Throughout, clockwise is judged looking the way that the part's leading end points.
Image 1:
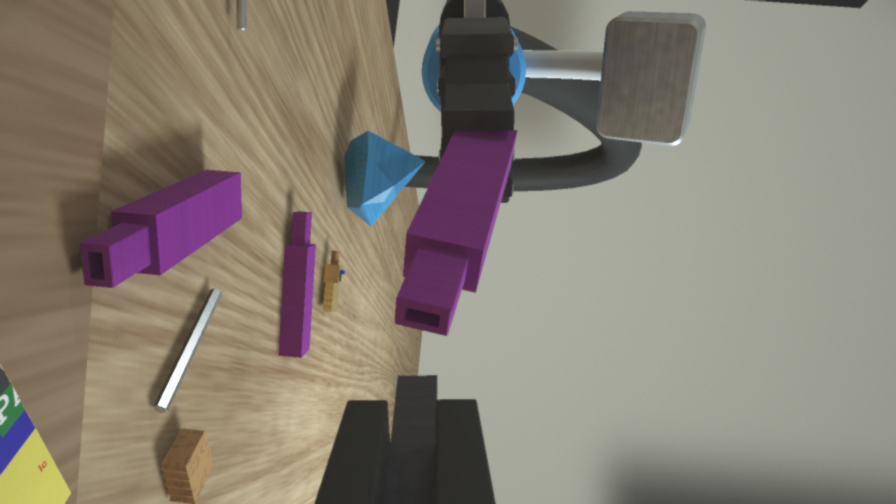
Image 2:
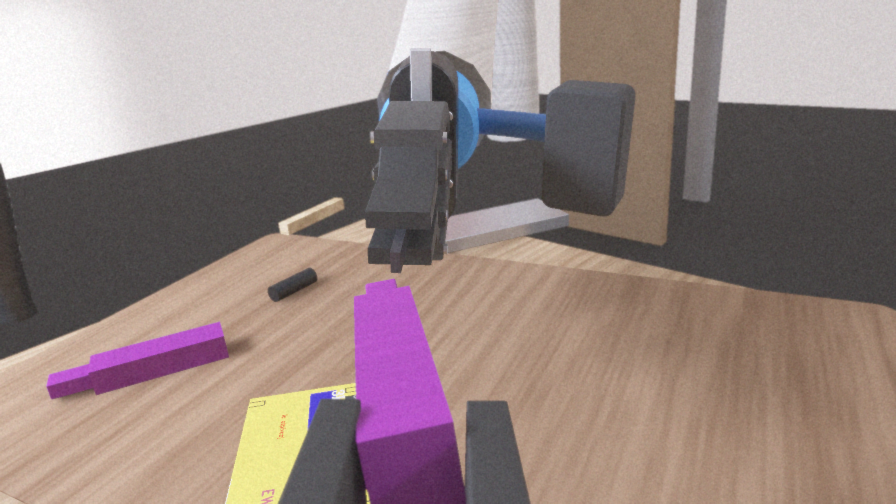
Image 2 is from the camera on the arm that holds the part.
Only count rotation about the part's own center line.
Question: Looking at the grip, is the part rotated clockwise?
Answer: No
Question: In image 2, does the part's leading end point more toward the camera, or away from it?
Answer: Away
